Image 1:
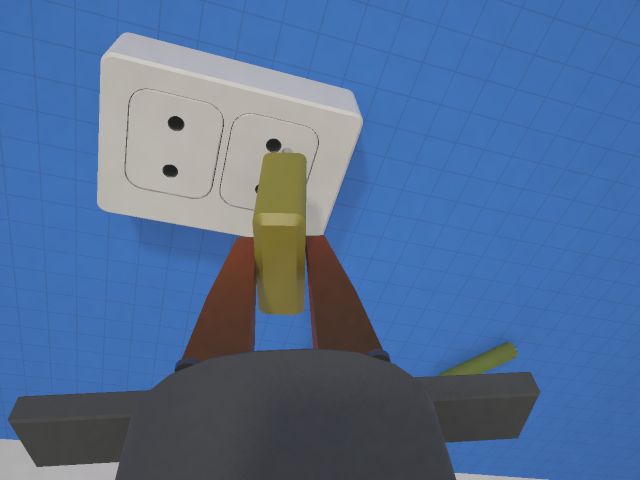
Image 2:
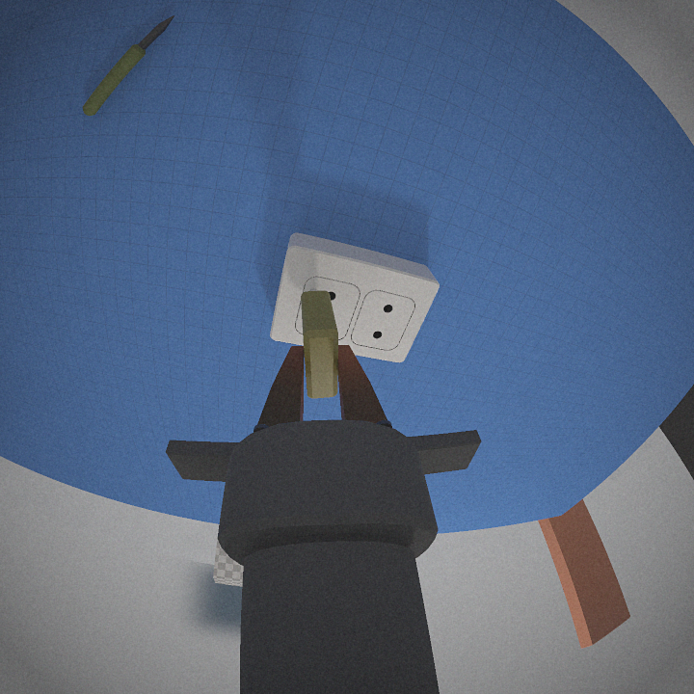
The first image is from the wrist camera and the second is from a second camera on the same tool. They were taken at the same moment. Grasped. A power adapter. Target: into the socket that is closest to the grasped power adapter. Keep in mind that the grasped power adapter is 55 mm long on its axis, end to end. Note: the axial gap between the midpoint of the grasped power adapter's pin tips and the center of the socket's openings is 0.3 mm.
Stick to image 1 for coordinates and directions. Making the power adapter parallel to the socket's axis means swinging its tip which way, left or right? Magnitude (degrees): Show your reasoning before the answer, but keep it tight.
Tip at (287, 175)
50 mm back along its center line: (280, 261)
If it were straight, that would be at (292, 260)
The difference has a component of 11.3 px left
At about 3.41 px/mm, that's 11.3 / 3.41 = 3.3 mm
Its rear end leans asin(3.3 / 50) = 4° that way, so its tip points right
Answer: Left, 4°

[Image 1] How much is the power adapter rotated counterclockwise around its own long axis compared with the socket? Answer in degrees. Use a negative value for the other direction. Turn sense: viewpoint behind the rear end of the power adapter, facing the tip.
15

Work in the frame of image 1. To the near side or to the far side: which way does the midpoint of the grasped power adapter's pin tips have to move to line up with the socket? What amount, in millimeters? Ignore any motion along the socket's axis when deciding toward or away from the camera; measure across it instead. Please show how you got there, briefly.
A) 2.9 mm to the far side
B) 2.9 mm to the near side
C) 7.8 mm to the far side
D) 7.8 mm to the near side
Image 1: tip at (287, 175), socket at (267, 168)
Image 2: tip at (313, 306), socket at (326, 310)
Let g be the gap along the axis, d the offset away from image 1's camera, and s the offset to the right in image 1
s ≈ 7.3 mm
In image 1 it looks 2.4 mm out along the axis: 0.49 g + 0.87 d - 0.04 s = 2.4
In image 2 it looks -2.6 mm out along the axis: 0.51 g - 0.86 d - 0.04 s = -2.6
Solving: g = 0.4 mm, d = 2.9 mm
Answer: B

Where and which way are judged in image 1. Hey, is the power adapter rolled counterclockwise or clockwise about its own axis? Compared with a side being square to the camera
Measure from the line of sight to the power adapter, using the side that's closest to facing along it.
Counterclockwise

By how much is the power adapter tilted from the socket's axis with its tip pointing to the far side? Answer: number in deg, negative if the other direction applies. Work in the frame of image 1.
0

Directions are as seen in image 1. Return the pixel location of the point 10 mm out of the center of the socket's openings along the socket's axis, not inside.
(267, 182)

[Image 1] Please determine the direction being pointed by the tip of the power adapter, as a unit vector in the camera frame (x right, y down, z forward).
[-0.01, -0.61, 0.79]

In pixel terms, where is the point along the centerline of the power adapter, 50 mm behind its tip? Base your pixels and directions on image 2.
(321, 362)

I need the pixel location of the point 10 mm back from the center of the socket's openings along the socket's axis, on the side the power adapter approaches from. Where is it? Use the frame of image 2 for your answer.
(327, 319)

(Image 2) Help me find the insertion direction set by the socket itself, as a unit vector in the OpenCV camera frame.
[-0.08, -0.60, 0.79]

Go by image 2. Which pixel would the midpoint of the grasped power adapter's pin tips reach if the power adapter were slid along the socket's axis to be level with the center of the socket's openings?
(313, 306)

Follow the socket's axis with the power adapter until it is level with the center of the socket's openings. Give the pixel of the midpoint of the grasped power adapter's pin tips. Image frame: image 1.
(287, 175)
